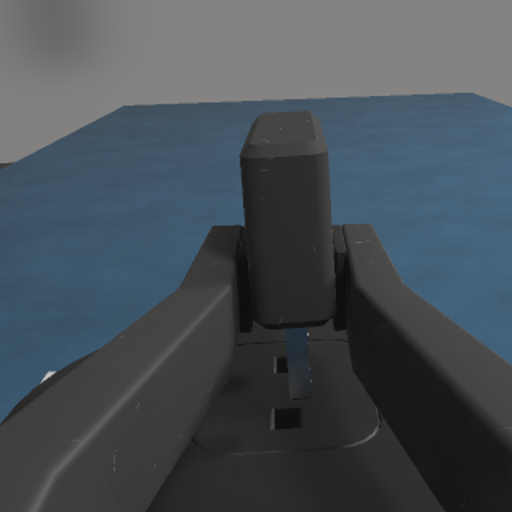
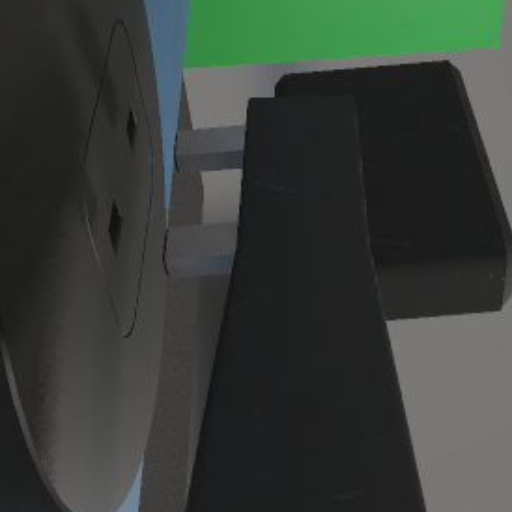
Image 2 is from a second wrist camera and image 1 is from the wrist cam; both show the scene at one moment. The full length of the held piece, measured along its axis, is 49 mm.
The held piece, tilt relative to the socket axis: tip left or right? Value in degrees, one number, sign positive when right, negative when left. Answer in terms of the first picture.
1
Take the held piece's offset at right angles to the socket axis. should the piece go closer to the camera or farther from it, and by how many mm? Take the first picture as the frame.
farther from the camera, 3.8 mm
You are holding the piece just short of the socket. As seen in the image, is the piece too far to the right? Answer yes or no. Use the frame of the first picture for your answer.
Yes
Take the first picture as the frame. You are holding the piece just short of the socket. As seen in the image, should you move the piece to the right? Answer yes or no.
No
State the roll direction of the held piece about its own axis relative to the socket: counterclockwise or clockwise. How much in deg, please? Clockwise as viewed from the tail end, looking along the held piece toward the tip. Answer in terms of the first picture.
0°
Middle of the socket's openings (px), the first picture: [287, 388]
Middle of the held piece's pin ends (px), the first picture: [300, 364]
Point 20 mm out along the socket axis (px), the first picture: [282, 297]
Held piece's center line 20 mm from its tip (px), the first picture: [293, 270]
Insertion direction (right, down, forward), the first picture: [0.03, 0.98, 0.19]
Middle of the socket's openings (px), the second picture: [124, 172]
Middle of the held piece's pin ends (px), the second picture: [171, 199]
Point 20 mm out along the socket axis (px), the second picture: [251, 163]
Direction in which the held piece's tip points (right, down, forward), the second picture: [-1.00, 0.09, 0.00]
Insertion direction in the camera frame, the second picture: [-1.00, 0.07, -0.01]
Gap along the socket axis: 7.1 mm
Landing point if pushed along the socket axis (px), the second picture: [125, 202]
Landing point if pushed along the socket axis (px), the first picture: [301, 396]
